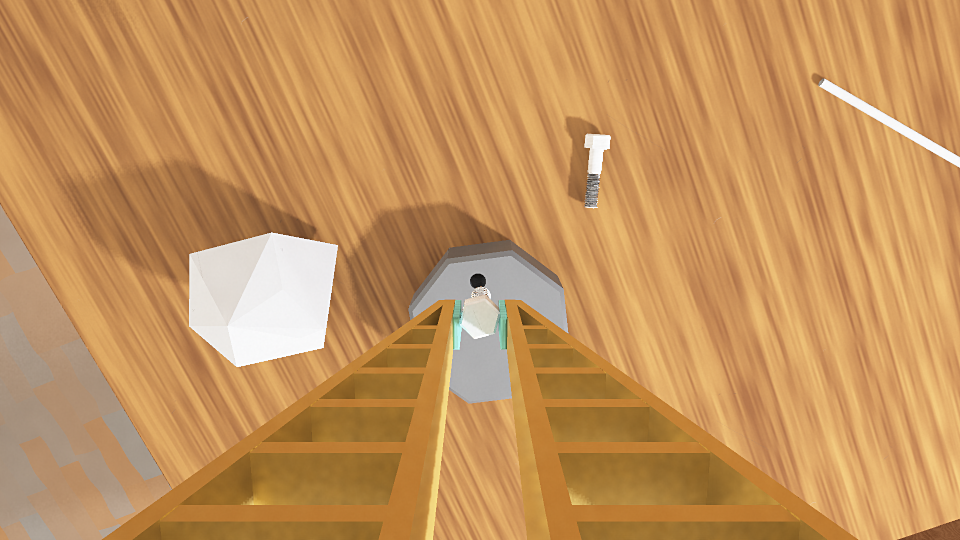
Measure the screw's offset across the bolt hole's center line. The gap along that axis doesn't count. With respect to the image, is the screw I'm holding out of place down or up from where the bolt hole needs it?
up

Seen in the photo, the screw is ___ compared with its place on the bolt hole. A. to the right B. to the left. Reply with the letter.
A

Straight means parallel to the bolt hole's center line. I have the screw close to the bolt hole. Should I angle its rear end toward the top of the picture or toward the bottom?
Bottom

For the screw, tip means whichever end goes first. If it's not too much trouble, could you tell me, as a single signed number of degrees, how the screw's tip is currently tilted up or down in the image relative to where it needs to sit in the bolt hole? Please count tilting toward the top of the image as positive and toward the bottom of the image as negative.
-6°
